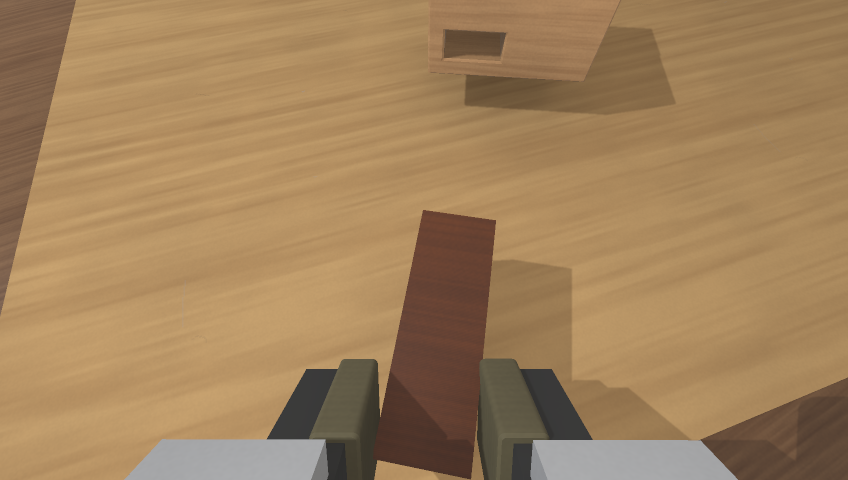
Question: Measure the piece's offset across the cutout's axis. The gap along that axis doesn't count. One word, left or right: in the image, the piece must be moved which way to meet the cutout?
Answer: right
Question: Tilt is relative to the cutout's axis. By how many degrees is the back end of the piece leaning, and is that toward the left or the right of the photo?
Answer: 5°, toward the left.
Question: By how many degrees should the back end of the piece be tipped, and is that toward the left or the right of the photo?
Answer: 5°, toward the right.
